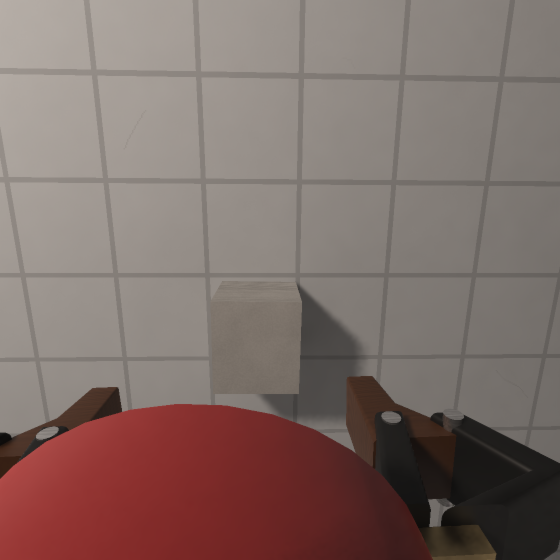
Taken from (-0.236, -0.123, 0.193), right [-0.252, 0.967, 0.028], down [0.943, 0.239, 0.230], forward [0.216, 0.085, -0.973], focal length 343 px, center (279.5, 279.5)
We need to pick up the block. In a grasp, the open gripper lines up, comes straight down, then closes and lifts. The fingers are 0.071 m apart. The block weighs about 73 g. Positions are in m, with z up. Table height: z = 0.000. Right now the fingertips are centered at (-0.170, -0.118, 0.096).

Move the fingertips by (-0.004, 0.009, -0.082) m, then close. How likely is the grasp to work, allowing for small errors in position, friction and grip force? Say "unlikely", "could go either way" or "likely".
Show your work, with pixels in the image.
Open fingertips: (203, 318) and (332, 312)
Their height above the table: 0.013 m
Way in: clear.
The fingers overlap it by 0.027 m from their tips.
Width at the pads: 0.046 m
Once gripped, the pads press on it head-on.
Weight: about 73 g
Center of mass: (257, 333), 0.007 m horizontally from the middle of where it's gripped
The pads can hold that.
Answer: likely

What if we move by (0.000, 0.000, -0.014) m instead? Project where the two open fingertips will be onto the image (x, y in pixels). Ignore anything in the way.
(138, 388) and (338, 380)

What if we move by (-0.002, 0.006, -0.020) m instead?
(161, 378) and (351, 369)
